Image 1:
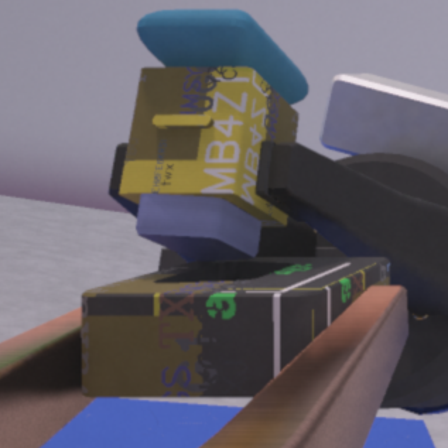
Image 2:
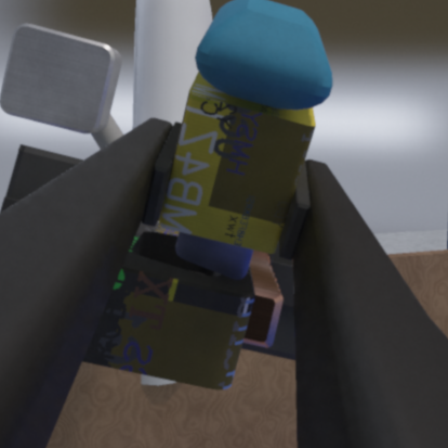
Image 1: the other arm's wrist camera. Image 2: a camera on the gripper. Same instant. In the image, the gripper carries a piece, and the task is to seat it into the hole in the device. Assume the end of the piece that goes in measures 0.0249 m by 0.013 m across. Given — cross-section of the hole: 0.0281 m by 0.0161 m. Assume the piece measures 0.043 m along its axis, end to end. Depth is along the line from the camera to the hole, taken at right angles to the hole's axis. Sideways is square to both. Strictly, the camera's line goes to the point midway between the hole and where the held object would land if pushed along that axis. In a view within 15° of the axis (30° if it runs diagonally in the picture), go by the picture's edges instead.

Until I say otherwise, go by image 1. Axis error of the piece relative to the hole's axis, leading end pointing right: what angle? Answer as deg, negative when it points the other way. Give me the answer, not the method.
-7
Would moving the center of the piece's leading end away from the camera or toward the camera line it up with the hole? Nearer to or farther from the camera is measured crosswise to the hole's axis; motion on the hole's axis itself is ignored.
Toward
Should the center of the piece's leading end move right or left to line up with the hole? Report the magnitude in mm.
Right, 4.8 mm
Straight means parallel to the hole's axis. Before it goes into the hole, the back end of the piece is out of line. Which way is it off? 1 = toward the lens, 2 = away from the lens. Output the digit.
2
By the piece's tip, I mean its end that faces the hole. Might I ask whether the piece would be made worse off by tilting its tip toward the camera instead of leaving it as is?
Yes
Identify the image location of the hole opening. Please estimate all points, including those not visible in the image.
[232, 271]
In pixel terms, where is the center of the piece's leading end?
[202, 248]
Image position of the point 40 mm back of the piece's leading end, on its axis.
[232, 45]
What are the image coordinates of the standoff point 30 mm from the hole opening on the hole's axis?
[231, 103]
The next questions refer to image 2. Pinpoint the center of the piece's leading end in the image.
[214, 238]
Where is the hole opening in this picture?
[179, 250]
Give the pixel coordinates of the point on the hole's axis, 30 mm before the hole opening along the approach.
[218, 95]
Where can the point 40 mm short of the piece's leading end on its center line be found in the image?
[271, 30]
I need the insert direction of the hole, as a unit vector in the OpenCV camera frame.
[-0.25, 0.96, 0.08]
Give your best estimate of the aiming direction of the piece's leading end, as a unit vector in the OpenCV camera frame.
[-0.27, 0.88, 0.39]
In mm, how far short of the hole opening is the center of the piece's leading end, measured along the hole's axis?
3.9 mm
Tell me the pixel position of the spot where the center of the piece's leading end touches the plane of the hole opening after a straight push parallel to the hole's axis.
[209, 258]
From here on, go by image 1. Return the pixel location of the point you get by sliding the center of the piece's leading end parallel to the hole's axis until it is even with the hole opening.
[203, 270]
